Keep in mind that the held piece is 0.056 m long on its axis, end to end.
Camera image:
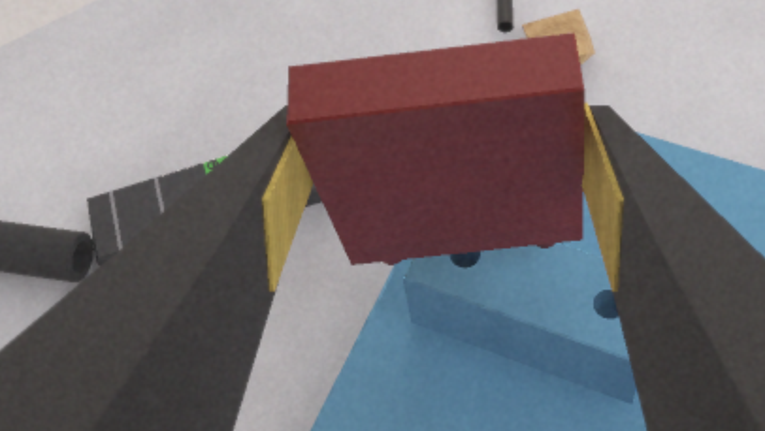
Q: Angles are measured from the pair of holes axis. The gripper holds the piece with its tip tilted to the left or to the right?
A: The tip is tilted to the right.
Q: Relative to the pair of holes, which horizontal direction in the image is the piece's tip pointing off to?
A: Right
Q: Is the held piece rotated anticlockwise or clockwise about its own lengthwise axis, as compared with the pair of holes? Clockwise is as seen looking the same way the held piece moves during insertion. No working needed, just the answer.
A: Anticlockwise
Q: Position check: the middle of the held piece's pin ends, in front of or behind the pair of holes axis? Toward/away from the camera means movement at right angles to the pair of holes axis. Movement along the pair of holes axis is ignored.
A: Behind
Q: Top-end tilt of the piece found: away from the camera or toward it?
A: The top end is tilted 3.8° toward the camera.
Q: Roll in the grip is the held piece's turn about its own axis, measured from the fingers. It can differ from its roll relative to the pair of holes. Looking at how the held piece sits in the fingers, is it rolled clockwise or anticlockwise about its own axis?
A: Anticlockwise
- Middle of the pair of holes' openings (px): (535, 278)
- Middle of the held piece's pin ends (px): (468, 245)
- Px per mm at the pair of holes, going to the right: 5.2
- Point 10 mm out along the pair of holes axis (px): (536, 253)
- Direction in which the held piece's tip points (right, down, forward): [0.10, 0.54, 0.84]
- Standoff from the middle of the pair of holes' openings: 4.5 mm
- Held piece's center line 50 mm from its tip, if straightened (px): (456, 82)
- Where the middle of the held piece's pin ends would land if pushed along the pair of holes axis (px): (469, 257)
